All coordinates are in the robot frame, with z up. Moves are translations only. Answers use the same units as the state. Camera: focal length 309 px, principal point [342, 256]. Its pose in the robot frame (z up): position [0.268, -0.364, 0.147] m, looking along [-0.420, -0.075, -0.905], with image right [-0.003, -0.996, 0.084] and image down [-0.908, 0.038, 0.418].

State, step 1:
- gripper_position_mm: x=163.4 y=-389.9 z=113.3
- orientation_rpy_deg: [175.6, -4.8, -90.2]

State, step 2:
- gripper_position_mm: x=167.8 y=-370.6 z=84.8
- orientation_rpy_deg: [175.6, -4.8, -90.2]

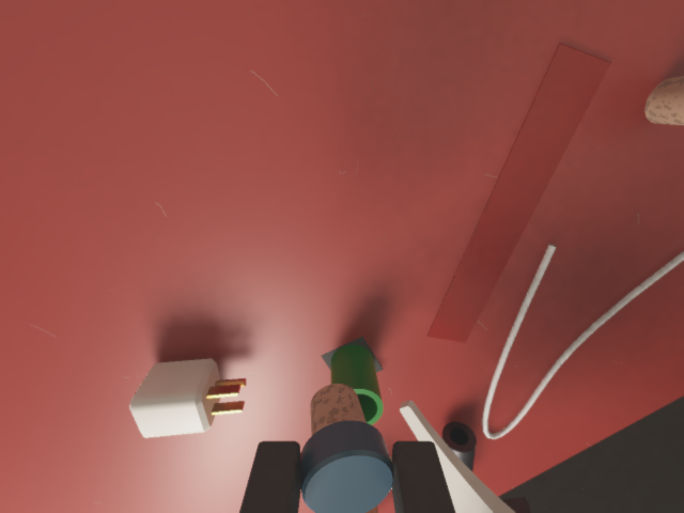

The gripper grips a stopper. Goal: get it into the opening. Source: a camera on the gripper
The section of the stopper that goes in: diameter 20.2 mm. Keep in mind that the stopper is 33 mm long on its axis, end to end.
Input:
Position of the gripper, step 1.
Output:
x=163.4 y=-389.9 z=113.3
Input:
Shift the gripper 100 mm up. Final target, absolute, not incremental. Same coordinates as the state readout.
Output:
x=167.8 y=-370.6 z=184.8
